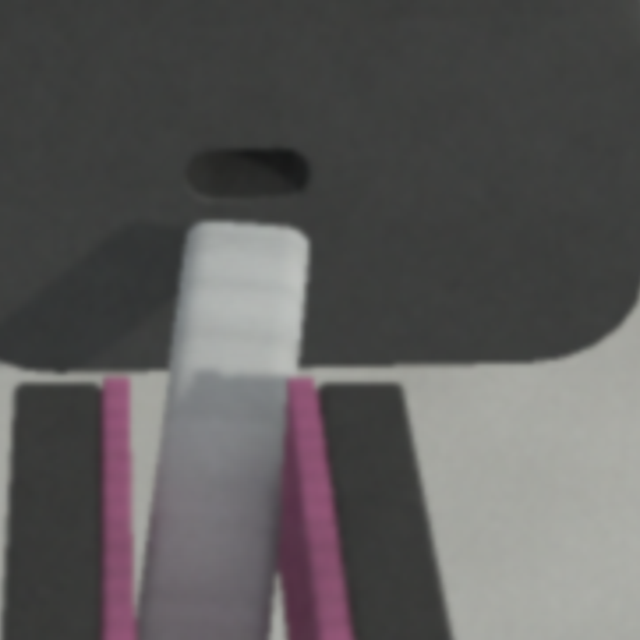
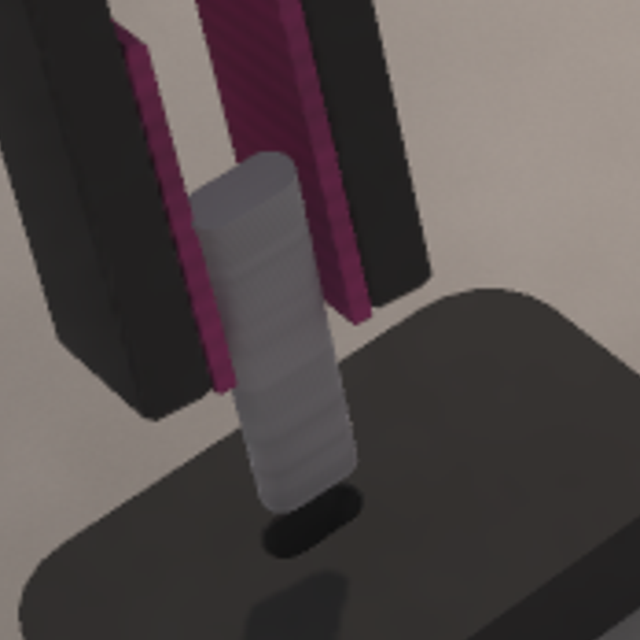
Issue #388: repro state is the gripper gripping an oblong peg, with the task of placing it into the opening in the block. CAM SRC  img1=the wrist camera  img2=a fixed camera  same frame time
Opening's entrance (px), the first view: [247, 175]
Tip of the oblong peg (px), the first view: [247, 243]
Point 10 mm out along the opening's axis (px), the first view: [246, 245]
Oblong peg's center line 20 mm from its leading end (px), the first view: [226, 422]
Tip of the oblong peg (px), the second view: [308, 476]
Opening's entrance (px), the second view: [311, 520]
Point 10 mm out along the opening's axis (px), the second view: [295, 453]
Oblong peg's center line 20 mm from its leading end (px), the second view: [281, 363]
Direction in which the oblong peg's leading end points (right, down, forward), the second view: [-0.02, 0.52, 0.85]
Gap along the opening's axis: 0.0078 m
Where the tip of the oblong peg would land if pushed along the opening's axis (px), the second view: [321, 528]
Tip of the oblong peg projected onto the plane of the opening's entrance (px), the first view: [248, 189]
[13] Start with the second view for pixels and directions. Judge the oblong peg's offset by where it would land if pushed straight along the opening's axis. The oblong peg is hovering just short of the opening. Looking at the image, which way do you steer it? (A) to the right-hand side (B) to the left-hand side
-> B
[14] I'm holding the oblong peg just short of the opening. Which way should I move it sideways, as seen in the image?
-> Left.
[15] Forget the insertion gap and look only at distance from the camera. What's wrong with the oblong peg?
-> Too close to the camera.
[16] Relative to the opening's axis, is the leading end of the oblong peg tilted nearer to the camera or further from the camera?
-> Further
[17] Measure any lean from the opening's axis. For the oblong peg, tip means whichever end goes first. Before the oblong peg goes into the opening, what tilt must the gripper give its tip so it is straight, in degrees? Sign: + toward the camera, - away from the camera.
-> +11°
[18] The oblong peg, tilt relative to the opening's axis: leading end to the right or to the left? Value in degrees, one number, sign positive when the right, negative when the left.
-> 0
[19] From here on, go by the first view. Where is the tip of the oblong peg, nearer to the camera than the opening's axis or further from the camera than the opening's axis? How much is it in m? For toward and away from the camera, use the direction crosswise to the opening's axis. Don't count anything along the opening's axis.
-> 0.0016 m further
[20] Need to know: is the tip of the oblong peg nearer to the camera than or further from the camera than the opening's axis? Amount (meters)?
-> 0.0016 m further
